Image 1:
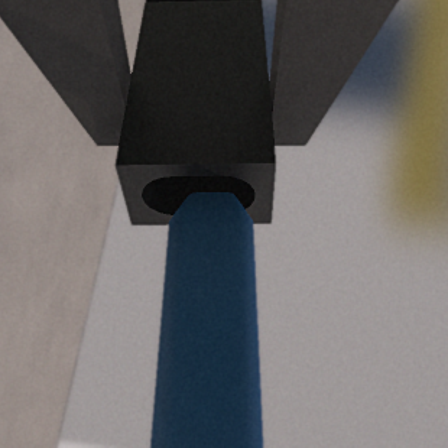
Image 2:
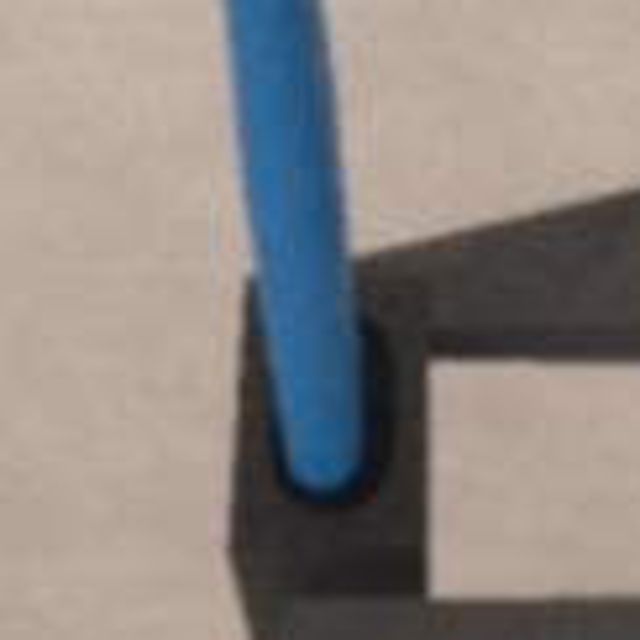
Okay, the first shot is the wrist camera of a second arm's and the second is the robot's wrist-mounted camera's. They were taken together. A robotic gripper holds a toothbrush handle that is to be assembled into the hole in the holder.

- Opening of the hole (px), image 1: (198, 196)
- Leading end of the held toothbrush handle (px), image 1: (211, 198)
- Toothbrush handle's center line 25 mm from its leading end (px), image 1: (207, 402)
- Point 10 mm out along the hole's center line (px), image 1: (195, 264)
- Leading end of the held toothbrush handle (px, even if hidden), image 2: (327, 429)
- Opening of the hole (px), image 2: (332, 406)
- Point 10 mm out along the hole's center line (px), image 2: (326, 351)
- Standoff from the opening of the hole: 0.2 mm
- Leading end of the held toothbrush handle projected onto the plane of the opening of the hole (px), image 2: (327, 430)
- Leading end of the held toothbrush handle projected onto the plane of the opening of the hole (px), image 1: (211, 197)
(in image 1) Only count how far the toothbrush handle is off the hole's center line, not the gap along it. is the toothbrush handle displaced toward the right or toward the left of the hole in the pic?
toward the right
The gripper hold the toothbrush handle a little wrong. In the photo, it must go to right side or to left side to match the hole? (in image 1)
Left side
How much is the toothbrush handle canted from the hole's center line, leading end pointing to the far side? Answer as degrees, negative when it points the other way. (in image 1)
0
